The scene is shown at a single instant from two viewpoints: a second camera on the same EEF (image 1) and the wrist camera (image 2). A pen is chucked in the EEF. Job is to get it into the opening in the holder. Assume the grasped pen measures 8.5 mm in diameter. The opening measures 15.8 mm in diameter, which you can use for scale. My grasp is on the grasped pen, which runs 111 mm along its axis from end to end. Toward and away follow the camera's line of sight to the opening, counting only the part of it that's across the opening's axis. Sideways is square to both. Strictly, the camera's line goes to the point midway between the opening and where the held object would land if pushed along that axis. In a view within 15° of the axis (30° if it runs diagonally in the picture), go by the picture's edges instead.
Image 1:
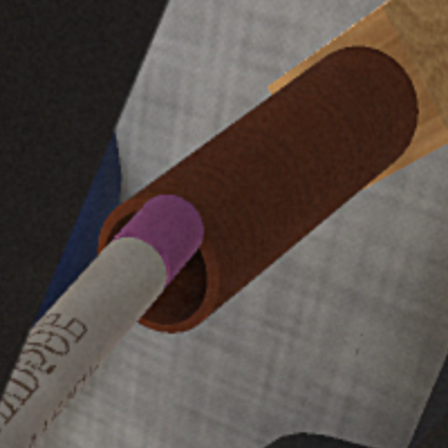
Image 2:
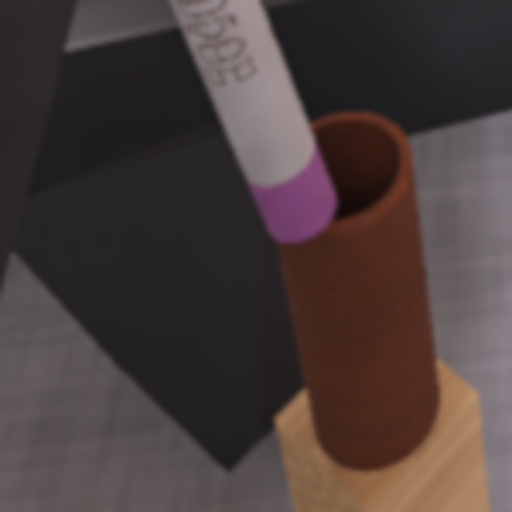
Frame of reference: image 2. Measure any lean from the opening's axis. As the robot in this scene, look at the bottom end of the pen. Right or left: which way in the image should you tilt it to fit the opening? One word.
left

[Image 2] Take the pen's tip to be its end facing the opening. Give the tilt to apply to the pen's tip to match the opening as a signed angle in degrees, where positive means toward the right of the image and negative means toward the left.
-8°

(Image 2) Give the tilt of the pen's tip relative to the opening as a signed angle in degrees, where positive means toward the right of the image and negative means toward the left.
+8°

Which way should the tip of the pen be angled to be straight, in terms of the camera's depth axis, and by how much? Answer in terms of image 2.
Away from the camera, 4°

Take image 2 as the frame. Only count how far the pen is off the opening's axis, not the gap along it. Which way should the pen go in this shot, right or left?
It should go right.

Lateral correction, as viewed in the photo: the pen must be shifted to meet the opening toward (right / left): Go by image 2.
Right

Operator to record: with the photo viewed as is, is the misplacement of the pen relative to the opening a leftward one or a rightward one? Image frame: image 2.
Leftward

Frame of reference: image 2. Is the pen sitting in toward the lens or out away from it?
in

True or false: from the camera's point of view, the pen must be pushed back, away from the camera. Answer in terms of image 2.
True
